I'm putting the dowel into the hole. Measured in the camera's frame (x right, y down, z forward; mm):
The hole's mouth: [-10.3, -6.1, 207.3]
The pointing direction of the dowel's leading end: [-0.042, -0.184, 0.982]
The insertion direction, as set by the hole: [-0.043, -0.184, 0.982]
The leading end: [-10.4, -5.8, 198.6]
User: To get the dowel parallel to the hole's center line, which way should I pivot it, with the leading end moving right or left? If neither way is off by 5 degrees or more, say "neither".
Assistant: neither

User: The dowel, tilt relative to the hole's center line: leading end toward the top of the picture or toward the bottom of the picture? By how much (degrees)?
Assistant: 0 degrees

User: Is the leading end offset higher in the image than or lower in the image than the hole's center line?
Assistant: higher
